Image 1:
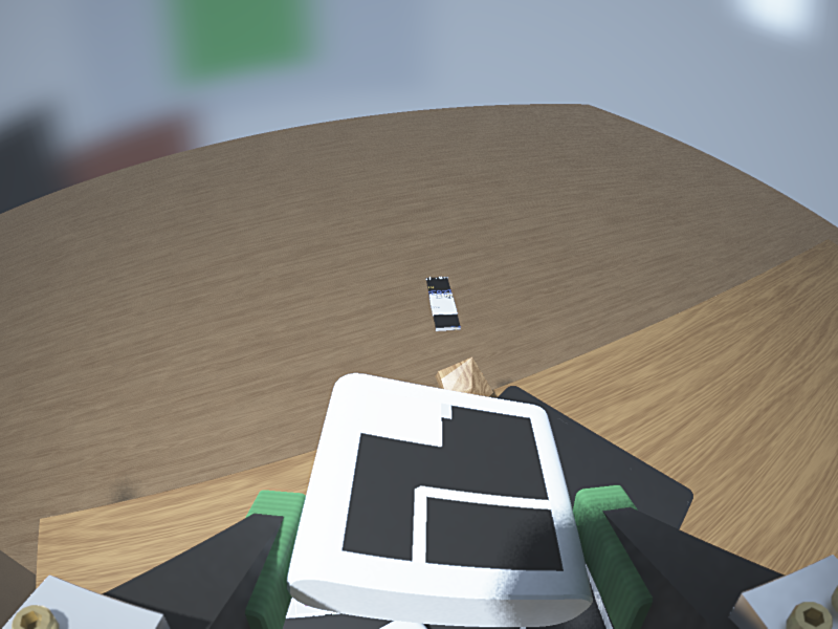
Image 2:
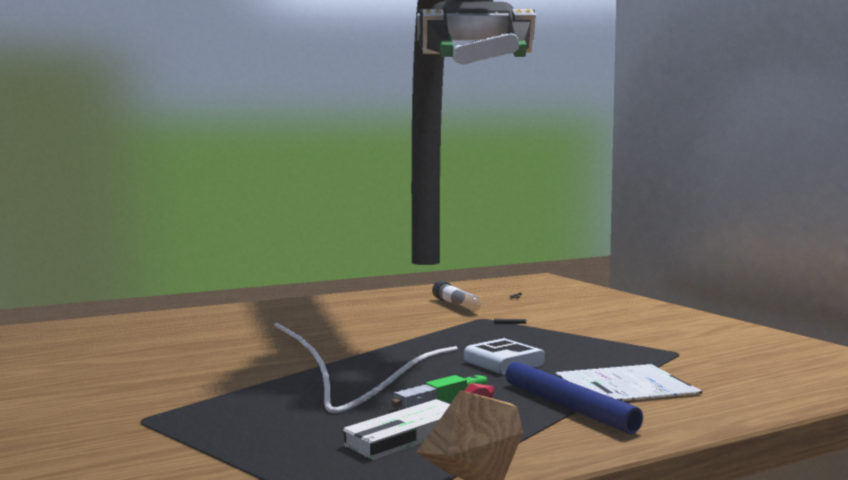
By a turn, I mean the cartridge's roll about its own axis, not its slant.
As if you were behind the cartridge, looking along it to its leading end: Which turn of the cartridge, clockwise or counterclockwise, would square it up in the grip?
Counterclockwise

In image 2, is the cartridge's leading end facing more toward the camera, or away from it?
Toward
